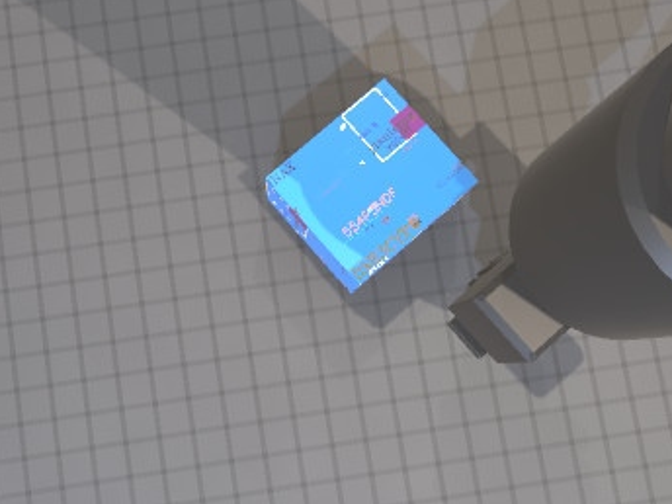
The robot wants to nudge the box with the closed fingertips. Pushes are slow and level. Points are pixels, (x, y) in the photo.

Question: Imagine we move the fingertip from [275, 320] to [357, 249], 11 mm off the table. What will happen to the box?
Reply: It slides, and turns counterclockwise by about 15° (seen from above).
